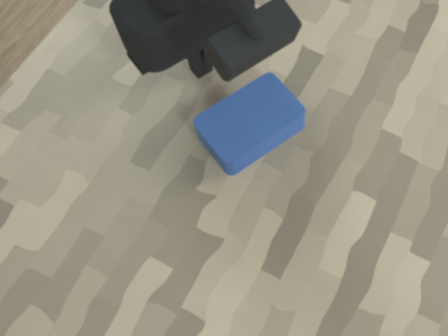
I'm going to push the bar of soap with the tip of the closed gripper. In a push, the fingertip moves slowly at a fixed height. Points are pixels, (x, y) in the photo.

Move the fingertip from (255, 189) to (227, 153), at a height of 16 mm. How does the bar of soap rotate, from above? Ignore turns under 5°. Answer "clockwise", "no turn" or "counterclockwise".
clockwise
